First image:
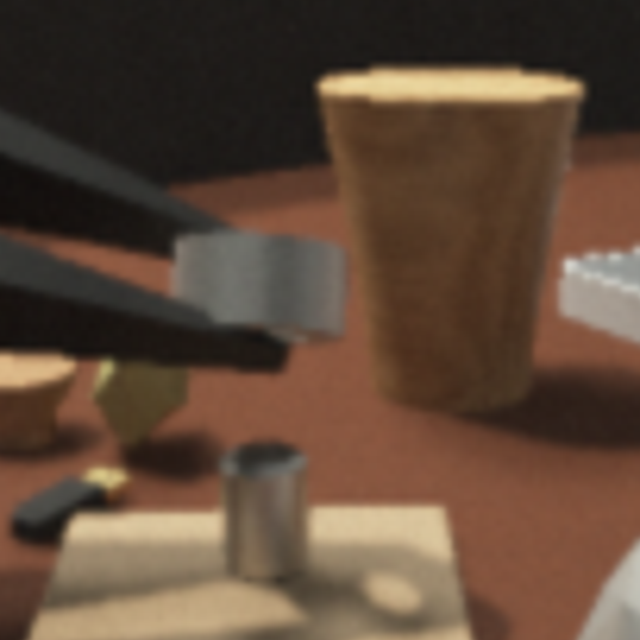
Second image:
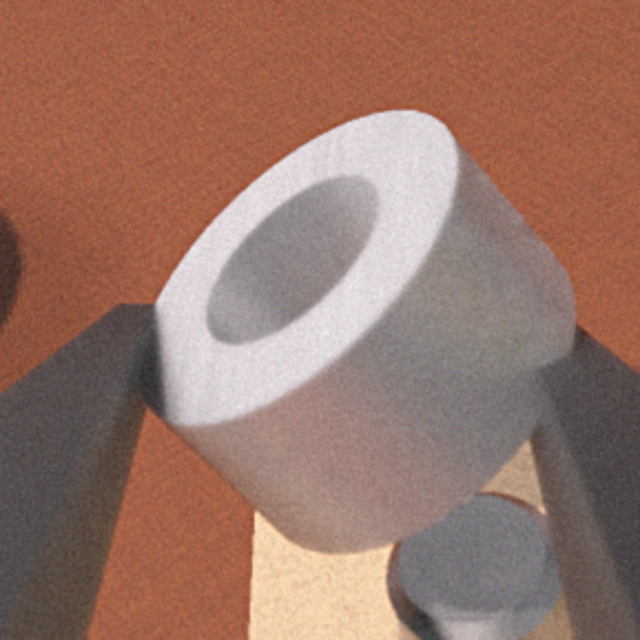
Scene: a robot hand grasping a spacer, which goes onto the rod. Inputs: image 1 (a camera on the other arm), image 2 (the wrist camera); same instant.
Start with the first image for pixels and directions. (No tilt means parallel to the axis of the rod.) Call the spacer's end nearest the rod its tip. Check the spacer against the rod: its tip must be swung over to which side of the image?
Right
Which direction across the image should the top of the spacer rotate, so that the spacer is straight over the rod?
Left
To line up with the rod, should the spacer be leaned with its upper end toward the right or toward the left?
Its upper end should be leaned toward the left.
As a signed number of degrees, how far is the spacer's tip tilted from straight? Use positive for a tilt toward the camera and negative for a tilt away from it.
+22°
